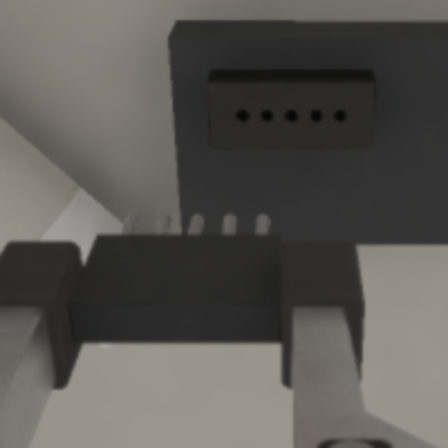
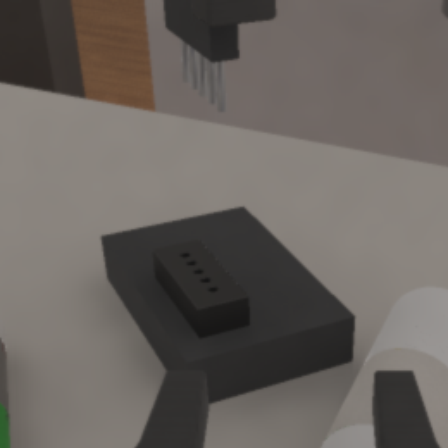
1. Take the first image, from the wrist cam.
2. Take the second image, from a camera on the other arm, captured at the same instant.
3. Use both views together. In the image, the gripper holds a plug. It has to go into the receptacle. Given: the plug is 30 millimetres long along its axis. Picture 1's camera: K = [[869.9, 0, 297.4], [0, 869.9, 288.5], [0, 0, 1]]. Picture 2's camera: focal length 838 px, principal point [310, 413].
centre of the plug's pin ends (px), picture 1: [197, 219]
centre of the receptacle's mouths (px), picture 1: [291, 116]
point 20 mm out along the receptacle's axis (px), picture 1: [291, 151]
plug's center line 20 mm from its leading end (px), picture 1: [184, 283]
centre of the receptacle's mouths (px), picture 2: [198, 271]
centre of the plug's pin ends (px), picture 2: [204, 95]
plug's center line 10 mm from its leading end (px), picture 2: [201, 47]
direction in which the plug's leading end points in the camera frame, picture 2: [-0.02, 0.77, 0.64]
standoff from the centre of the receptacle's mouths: 51.7 mm
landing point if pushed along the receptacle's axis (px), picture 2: [216, 297]
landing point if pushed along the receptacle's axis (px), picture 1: [220, 112]
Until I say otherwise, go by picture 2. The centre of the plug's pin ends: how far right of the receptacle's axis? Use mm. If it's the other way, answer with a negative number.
4.2
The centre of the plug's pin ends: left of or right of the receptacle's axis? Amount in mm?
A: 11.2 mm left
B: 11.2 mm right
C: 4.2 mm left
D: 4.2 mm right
D
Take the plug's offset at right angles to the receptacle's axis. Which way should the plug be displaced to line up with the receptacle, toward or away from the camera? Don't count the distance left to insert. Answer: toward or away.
away
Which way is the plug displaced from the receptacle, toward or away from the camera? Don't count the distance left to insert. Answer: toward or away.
toward
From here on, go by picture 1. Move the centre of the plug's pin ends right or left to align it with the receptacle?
right
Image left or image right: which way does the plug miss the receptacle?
Image left
